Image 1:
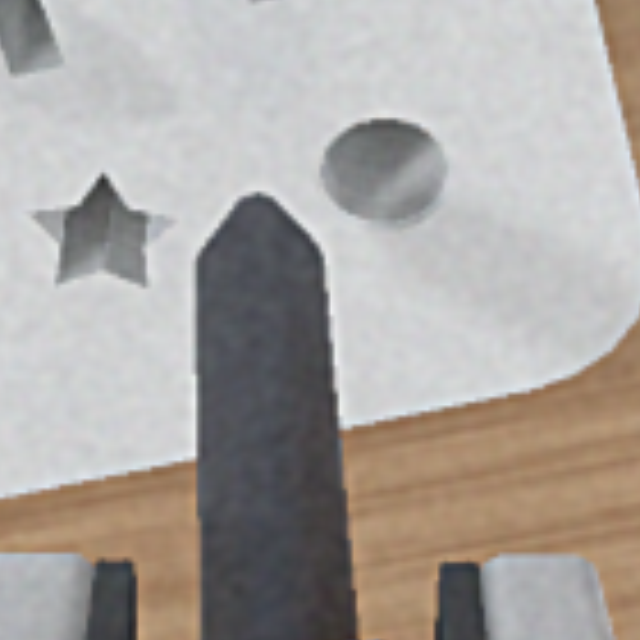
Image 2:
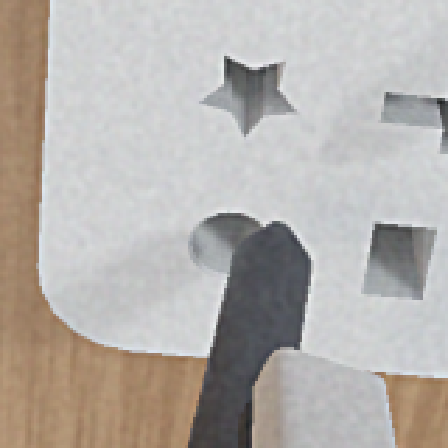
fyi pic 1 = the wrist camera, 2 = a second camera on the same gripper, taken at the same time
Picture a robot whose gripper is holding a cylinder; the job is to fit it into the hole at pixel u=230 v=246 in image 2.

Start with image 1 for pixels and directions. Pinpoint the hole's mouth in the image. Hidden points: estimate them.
[384, 175]
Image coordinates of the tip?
[256, 211]
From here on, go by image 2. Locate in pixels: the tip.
[278, 233]
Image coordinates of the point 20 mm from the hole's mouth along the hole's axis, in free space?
[223, 376]
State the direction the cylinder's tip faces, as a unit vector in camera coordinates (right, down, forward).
[0.11, -0.44, 0.89]
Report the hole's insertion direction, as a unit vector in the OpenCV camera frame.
[-0.01, -0.43, 0.90]
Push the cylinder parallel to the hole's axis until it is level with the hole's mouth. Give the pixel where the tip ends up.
[278, 194]
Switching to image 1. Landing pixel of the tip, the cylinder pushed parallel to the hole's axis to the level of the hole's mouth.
[259, 147]
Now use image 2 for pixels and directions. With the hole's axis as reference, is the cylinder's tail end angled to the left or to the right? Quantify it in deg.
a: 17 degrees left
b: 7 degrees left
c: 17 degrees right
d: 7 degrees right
b
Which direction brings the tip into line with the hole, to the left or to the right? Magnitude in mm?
Left, 5.1 mm
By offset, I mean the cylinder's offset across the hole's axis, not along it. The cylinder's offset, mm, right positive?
5.1 mm
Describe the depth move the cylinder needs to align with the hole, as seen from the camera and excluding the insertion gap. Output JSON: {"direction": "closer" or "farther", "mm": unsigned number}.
{"direction": "farther", "mm": 7.2}
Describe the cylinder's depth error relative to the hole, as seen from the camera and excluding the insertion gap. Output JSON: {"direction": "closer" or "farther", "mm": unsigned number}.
{"direction": "closer", "mm": 7.2}
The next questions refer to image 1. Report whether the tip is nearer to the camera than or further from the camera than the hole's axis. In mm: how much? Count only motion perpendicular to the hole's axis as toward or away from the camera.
Nearer, 2.4 mm
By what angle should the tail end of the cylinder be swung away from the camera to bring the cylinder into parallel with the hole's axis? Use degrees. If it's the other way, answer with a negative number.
-6
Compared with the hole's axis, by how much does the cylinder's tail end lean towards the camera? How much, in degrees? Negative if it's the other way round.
-6
